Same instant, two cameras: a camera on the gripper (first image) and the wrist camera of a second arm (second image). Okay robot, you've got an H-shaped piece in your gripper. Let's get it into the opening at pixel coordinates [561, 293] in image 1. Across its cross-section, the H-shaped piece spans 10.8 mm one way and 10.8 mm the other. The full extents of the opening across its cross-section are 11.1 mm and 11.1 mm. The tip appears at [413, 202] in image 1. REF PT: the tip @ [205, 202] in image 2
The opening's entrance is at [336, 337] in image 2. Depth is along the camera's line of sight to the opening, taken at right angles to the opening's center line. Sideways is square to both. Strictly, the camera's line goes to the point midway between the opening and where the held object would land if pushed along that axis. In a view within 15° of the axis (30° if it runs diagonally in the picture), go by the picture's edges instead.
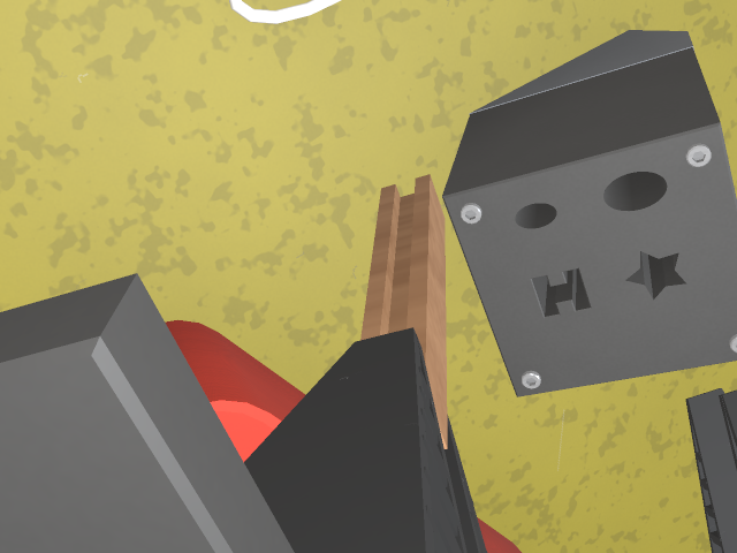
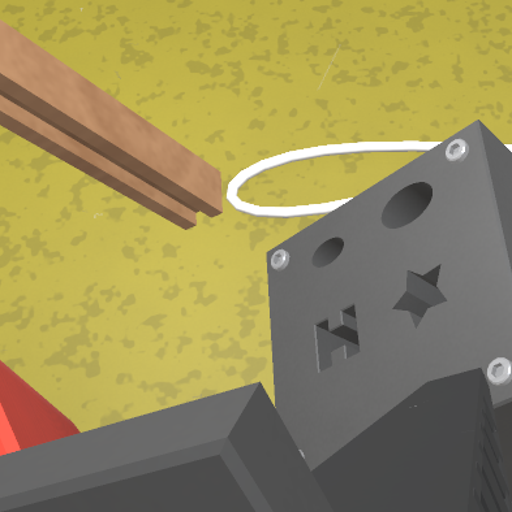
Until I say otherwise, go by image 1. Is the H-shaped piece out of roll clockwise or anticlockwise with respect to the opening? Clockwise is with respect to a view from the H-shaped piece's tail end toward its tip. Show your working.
Across its tip, its midline runs from [391, 208] to [435, 195]
Matched to the opening, that would run from [392, 208] to [434, 195]
So it's rolled about 2° clockwise
Final answer: Clockwise

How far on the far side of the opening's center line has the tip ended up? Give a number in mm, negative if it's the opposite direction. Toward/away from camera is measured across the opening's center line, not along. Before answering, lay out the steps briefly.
Image 1: tip at [413, 202], opening at [561, 293]
Image 2: tip at [205, 202], opening at [336, 337]
Let g be the gap along the axis, d the offset away from image 1's camera, and s the offset to the right in image 1
s ≈ -36.5 mm
In image 1 it looks -17.9 mm out along the axis: 0.52 g + 0.84 d + 0.14 s = -17.9
In image 2 it looks 38.8 mm out along the axis: 0.75 g - 0.15 d - 0.65 s = 38.8
Solving: g = 15.2 mm, d = -24.6 mm
Final answer: -24.6

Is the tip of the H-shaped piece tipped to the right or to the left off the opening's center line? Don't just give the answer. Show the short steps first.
Tip at [413, 202]
30 mm back along its center line: [409, 274]
If it were straight, that would be at [385, 271]
The difference has a component of 23.8 px to the right
At about 5.39 px/mm, that's 23.8 / 5.39 = 4.4 mm
Its tail end leans asin(4.4 / 30) = 8° that way, so its tip points to the left
Final answer: Left

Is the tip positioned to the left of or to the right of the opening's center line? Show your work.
Tip at [413, 202], opening at [561, 293]
Gap along the axis ≈ 15.5 mm
Pushed straight in, it lands at [425, 173]
Its miss has a component of 157.2 px to the left
Scale that way ≈ 4.31 px/mm
Offset = 157.2 / 4.31 = 36.5 mm
Final answer: Left
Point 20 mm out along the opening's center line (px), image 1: [558, 341]
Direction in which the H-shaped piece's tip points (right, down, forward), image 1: [0.08, -0.52, 0.85]
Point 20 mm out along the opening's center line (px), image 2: [261, 304]
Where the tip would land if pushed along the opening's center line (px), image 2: [258, 231]

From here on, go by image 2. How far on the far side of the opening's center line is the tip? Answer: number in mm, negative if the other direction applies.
41.9

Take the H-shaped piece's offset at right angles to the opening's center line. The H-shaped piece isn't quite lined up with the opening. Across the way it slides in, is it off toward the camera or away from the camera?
away
